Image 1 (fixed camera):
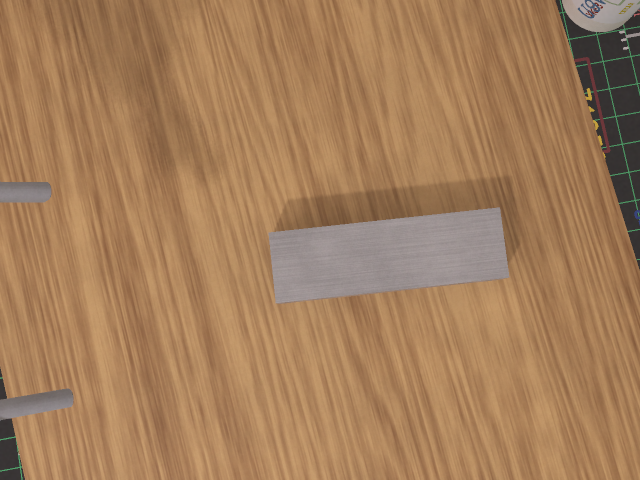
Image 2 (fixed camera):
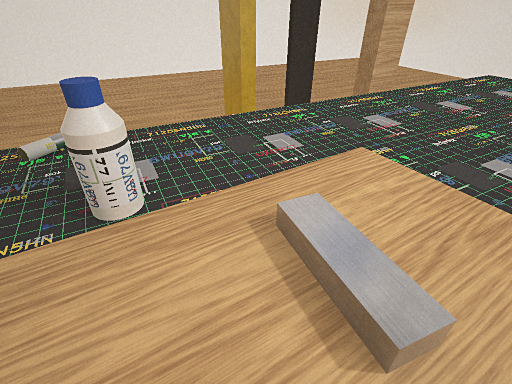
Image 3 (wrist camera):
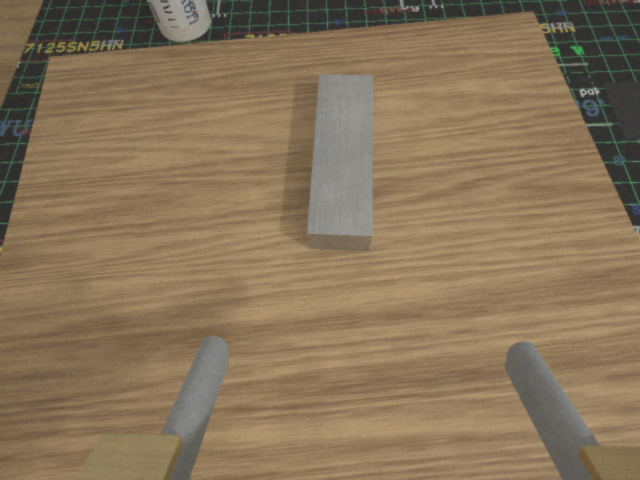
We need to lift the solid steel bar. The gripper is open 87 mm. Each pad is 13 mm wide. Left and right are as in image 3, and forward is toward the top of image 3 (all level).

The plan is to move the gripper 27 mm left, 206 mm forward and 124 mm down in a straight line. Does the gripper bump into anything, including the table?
Yes.
